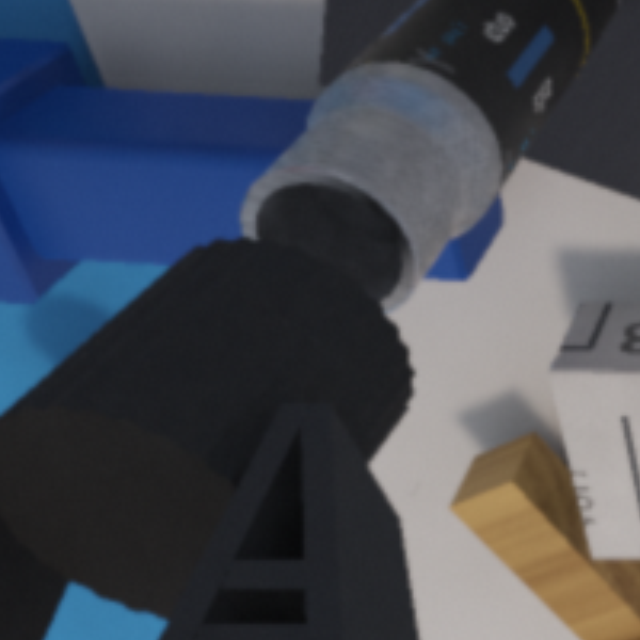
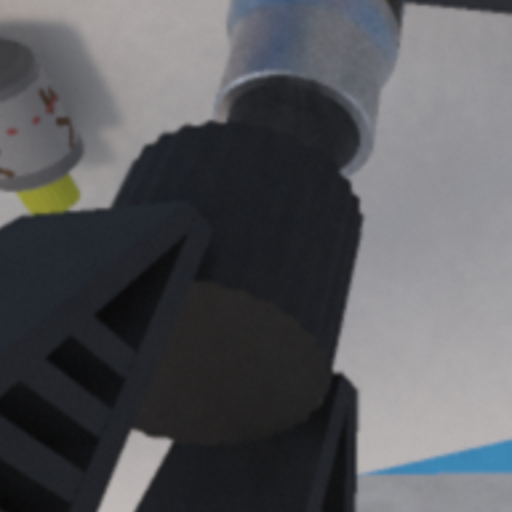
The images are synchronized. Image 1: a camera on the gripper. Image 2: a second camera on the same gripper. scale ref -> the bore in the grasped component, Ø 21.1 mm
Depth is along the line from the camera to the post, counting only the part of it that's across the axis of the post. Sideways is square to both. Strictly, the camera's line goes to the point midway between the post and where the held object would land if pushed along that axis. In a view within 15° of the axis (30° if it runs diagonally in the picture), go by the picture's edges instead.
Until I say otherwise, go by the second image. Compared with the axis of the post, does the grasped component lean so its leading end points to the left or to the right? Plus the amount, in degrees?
3.1° right
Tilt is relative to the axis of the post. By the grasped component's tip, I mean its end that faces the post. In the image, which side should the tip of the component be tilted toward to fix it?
Left
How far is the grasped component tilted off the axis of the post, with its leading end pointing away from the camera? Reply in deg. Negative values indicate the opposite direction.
+3.4
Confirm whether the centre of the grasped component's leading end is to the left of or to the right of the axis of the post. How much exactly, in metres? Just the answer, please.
0.003 m left
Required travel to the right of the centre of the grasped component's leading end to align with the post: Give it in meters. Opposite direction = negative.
+0.003
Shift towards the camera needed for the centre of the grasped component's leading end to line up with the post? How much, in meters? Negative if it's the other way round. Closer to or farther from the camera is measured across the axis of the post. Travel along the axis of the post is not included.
+0.003
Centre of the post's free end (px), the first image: (329, 247)
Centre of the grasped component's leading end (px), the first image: (292, 345)
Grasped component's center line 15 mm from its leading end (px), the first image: (211, 435)
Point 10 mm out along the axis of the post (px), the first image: (289, 295)
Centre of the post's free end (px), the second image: (295, 132)
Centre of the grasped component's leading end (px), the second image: (250, 208)
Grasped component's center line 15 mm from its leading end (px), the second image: (221, 289)
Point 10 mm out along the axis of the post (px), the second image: (284, 182)
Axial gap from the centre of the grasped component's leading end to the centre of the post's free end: 0.013 m
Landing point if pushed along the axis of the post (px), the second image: (266, 141)
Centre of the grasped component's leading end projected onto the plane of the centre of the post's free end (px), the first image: (343, 279)
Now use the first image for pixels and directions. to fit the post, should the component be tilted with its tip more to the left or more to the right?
left
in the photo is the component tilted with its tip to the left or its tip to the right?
right
